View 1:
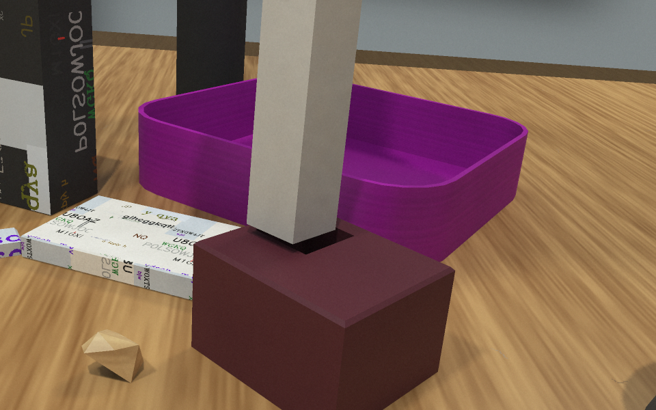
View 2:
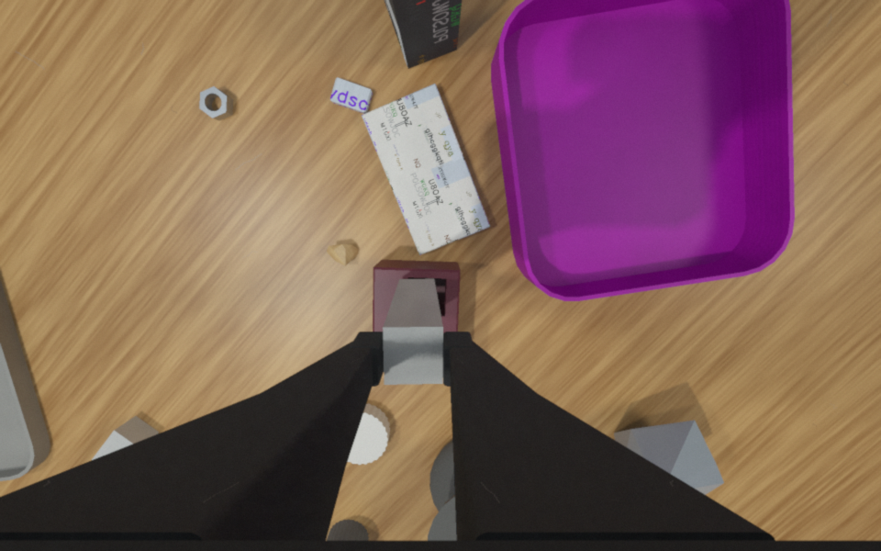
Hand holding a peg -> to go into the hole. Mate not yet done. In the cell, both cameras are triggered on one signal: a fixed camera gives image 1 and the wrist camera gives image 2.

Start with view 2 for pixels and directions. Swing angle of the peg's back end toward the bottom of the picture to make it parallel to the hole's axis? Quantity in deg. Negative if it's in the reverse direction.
1
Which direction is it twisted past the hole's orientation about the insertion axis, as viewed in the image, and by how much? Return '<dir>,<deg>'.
counterclockwise,2
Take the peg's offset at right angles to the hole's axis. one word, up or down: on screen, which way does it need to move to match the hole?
down
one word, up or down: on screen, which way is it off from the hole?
up
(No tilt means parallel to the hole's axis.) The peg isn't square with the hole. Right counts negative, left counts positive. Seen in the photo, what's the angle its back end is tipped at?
-3°
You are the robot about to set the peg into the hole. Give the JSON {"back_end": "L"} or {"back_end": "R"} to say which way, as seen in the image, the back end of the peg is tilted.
{"back_end": "R"}
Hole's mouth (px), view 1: (305, 232)
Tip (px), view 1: (291, 226)
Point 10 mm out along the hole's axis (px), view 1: (307, 203)
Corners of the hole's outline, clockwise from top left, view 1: (255, 229), (304, 213), (354, 235), (305, 254)
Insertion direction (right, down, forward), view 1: [-0.09, 0.93, 0.36]
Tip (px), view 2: (417, 295)
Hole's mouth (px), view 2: (426, 297)
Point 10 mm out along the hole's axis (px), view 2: (426, 300)
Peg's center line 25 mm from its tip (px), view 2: (416, 305)
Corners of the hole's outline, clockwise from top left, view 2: (407, 277), (446, 278), (445, 316), (406, 315)
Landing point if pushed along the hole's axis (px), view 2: (417, 294)
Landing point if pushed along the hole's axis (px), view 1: (290, 235)
